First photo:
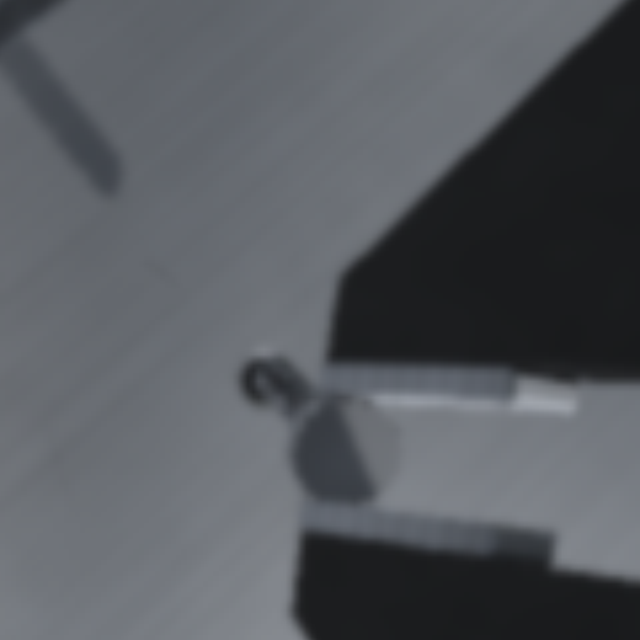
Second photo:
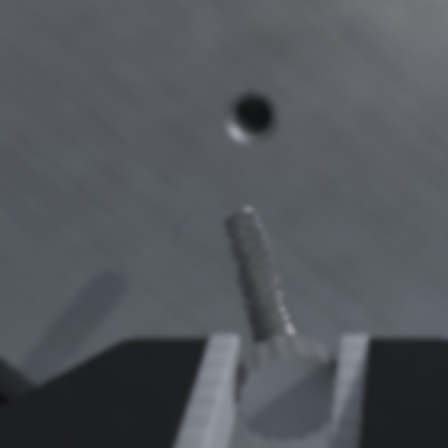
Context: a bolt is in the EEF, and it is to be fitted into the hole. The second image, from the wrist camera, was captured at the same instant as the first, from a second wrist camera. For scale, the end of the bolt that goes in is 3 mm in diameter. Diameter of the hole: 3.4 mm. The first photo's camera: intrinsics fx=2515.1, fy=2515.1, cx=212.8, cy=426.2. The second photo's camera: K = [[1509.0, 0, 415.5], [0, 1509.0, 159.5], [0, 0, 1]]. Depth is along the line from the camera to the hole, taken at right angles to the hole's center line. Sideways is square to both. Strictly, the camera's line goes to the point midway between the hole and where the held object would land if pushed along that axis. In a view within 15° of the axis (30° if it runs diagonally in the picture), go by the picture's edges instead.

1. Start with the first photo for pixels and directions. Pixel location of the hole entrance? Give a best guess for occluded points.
(265,378)
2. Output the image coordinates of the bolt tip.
(274,375)
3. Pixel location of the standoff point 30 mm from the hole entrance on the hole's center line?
(467,385)
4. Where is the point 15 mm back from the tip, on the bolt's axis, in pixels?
(320,425)
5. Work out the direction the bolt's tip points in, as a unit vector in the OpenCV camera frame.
[-0.18, -0.24, 0.95]
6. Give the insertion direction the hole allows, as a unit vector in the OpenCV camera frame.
[-0.42, -0.03, 0.91]
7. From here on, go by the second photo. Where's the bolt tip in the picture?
(242,222)
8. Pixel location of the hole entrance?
(251,118)
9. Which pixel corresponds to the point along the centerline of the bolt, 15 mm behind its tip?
(272,331)
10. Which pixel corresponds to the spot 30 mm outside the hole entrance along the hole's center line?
(204,236)
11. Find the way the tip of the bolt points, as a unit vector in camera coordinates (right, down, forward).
[-0.24, -0.47, 0.85]
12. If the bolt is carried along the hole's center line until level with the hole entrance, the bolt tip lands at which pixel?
(257,176)
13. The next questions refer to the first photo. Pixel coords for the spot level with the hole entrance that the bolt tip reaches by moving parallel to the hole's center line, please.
(203,373)
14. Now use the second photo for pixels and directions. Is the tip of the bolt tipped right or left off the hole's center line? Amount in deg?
17 degrees left
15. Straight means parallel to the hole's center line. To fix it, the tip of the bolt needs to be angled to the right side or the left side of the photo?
It needs to be angled to the right side.
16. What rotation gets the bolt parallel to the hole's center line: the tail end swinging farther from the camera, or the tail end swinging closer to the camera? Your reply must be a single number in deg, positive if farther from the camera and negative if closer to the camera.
-7
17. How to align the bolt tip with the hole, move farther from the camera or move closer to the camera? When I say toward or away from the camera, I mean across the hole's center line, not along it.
Closer
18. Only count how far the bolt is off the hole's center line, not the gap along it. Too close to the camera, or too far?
Too far.
